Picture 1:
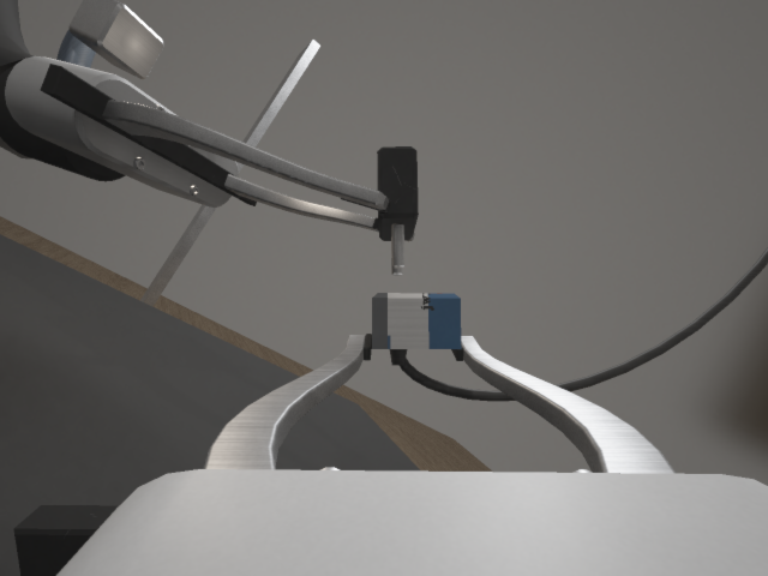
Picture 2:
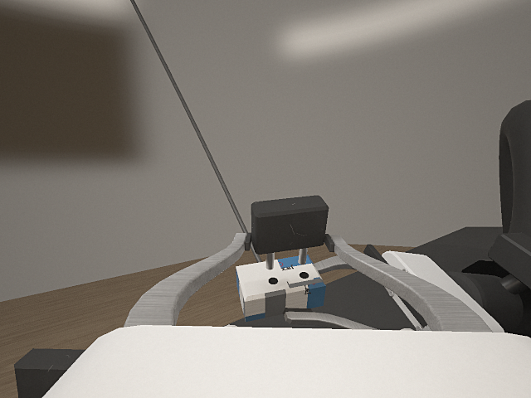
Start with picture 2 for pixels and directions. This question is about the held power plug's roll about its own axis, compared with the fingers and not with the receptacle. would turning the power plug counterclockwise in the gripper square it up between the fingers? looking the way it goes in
no

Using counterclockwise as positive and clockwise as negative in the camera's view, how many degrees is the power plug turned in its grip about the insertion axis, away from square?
+14°

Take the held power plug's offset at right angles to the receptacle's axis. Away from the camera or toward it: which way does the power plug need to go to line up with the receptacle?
away

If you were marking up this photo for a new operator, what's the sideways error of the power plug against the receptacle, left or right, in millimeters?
Left, 1.9 mm
